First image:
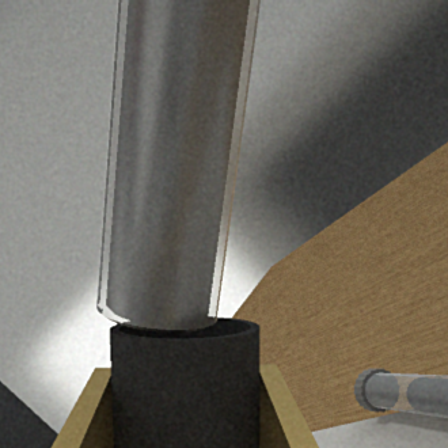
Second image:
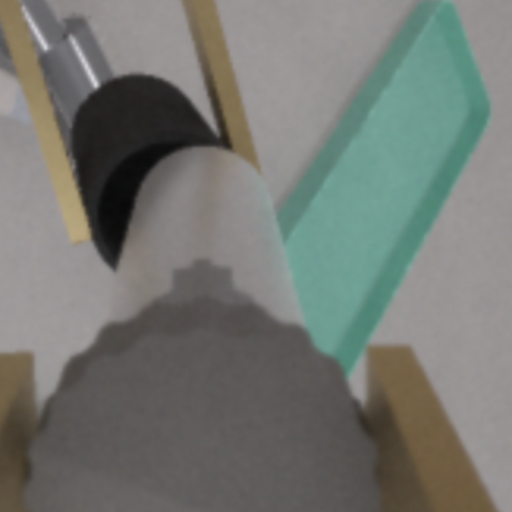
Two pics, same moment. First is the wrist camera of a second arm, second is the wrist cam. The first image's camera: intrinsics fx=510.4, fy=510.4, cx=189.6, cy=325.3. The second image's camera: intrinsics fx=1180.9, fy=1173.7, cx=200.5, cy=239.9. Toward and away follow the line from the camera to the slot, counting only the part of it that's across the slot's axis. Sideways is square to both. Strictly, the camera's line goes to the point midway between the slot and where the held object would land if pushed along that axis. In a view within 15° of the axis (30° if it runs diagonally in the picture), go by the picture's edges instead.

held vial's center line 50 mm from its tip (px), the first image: (182, 69)
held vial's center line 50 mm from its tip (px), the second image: (203, 280)

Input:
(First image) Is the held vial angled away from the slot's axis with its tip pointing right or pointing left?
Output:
left
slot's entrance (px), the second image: (170, 212)

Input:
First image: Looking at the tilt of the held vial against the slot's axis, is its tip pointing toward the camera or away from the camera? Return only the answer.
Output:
away

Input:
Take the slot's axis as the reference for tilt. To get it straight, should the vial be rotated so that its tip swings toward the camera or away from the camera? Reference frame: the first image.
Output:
Toward the camera
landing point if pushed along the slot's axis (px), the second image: (202, 209)
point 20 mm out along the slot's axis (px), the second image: (185, 244)
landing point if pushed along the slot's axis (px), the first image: (157, 326)
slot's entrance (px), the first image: (184, 326)
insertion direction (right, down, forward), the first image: [0.02, 0.99, 0.16]

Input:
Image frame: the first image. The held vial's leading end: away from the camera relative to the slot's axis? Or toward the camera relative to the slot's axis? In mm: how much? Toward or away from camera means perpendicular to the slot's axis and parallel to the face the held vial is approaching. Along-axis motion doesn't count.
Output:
away, 1.5 mm
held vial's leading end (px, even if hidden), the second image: (203, 212)
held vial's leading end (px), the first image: (156, 315)
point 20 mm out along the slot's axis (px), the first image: (183, 234)
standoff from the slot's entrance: 2.3 mm

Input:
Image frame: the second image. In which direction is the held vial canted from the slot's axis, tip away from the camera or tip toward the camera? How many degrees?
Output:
away, 8°
